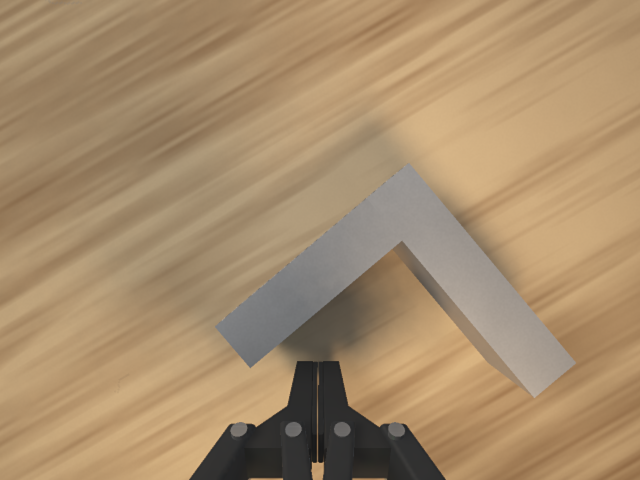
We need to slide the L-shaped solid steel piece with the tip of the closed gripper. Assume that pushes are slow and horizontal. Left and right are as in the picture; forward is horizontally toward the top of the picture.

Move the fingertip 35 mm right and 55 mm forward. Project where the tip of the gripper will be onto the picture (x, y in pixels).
(415, 222)

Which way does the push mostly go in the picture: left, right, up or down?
up

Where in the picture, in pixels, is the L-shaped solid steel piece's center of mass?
(391, 276)

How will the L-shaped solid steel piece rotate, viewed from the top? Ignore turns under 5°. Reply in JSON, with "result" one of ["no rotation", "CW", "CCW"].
{"result": "no rotation"}

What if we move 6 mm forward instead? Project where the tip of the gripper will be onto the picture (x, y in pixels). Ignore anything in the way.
(318, 357)

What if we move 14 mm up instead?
(317, 391)
